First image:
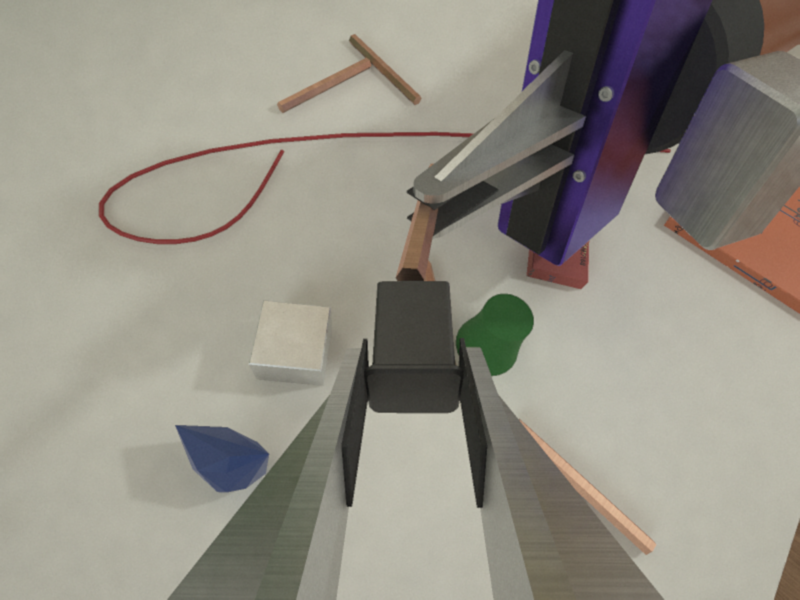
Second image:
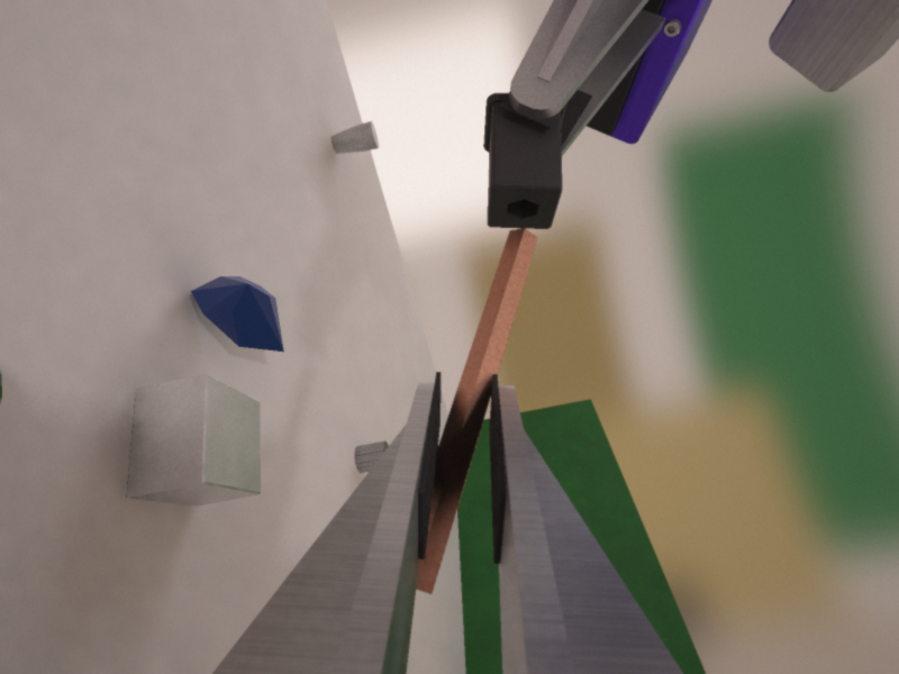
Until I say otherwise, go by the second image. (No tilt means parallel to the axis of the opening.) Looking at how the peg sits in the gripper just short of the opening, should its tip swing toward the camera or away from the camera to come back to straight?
Its tip should swing 9° toward the camera.
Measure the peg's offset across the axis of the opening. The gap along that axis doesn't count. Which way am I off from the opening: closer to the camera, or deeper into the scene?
Deeper into the scene.
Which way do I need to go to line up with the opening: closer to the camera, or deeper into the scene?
Closer to the camera.
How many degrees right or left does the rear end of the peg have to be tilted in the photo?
14° right.
